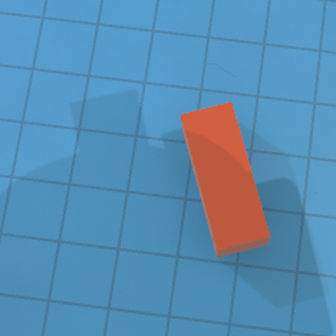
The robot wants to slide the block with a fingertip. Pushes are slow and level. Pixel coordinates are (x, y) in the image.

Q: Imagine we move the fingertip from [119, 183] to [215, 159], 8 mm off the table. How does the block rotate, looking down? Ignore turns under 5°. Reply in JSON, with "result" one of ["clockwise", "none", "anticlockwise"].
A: {"result": "clockwise"}
